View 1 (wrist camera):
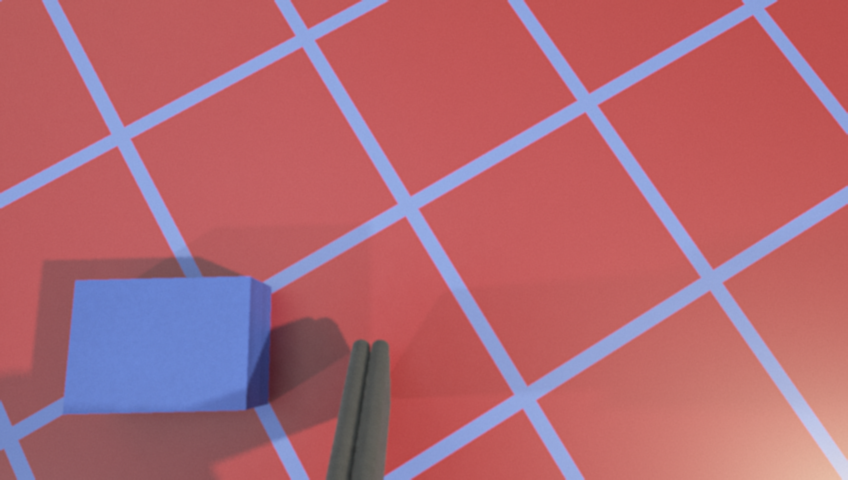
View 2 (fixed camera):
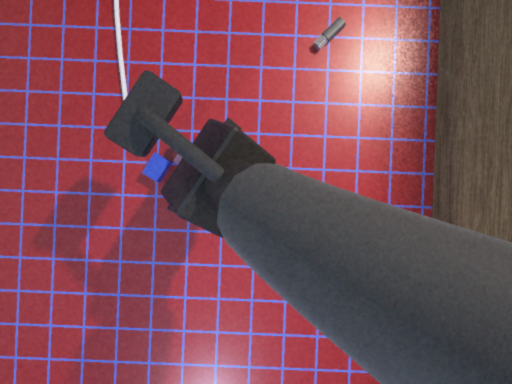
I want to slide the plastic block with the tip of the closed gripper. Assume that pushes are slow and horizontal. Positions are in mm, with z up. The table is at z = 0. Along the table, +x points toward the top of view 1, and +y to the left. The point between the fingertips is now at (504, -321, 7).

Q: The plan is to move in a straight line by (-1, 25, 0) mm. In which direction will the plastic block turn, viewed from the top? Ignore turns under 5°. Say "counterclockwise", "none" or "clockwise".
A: clockwise

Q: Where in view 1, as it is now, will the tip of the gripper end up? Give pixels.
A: (234, 381)

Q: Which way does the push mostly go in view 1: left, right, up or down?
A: left

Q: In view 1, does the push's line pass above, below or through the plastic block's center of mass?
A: Below it

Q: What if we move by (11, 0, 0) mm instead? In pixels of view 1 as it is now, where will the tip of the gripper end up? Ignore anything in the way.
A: (373, 315)
